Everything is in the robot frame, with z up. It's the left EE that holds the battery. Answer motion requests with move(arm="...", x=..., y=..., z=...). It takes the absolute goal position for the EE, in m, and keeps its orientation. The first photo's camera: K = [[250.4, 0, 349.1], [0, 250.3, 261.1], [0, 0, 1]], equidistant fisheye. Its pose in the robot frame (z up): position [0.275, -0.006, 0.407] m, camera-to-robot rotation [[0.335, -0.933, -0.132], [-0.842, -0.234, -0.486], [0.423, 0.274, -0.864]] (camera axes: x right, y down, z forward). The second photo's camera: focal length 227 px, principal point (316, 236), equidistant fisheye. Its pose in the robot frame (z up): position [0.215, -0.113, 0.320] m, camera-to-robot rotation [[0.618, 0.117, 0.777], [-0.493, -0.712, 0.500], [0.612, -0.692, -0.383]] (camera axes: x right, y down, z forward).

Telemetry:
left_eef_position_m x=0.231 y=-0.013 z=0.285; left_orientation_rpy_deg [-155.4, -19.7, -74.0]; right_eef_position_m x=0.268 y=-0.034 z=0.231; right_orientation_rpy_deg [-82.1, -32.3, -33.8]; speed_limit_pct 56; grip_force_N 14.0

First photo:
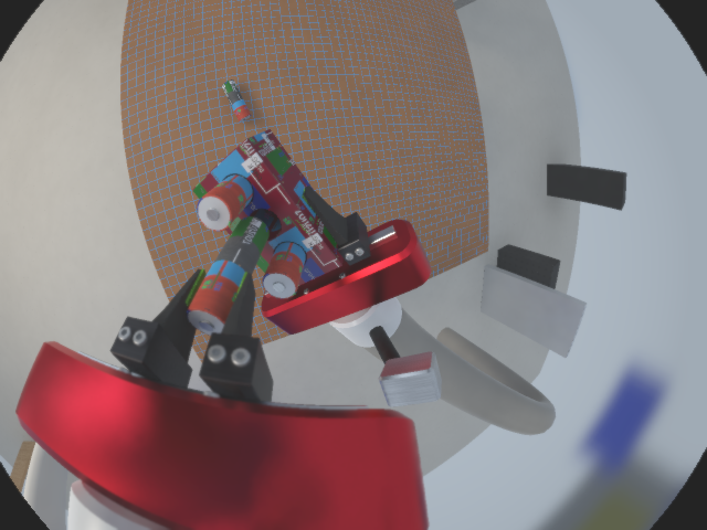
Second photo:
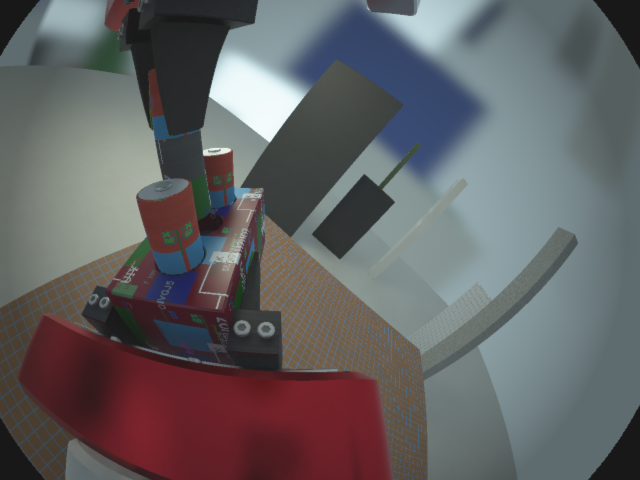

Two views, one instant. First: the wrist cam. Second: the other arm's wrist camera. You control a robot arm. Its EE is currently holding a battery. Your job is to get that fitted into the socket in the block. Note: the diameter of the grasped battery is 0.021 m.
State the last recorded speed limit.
56%

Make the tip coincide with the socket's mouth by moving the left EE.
move(arm="left", x=0.236, y=-0.019, z=0.284)
